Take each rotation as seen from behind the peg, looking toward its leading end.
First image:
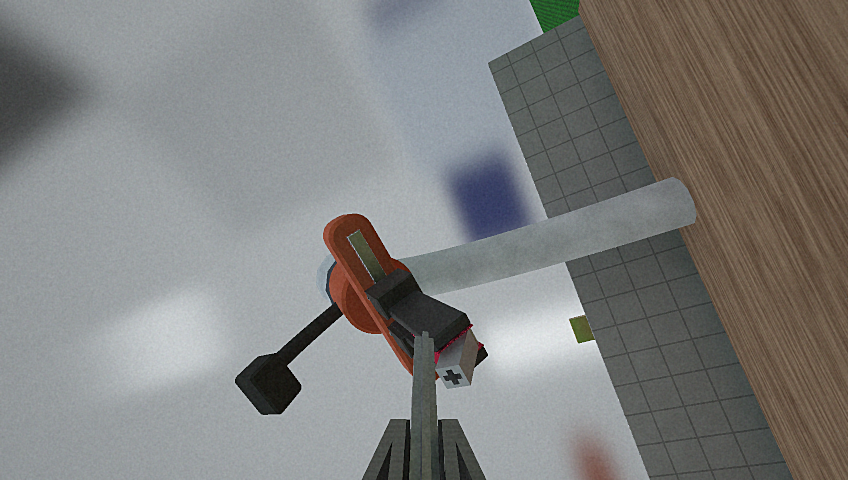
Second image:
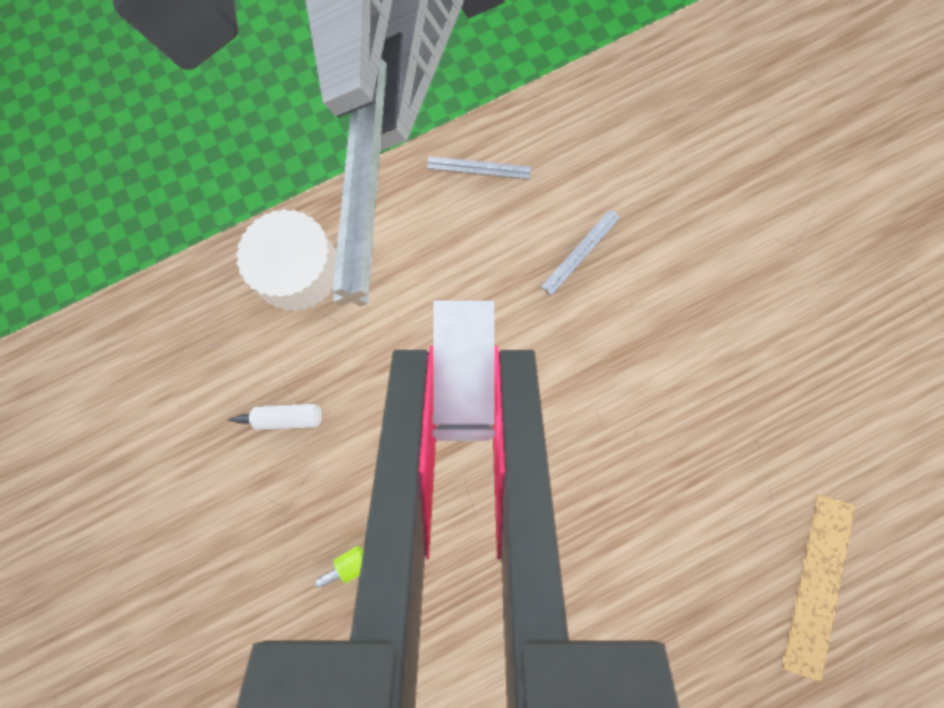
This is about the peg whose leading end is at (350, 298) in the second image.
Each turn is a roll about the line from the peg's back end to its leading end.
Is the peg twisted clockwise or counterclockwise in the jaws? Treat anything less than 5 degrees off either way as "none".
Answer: clockwise

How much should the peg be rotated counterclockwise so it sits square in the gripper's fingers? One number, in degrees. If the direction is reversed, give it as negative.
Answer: 9
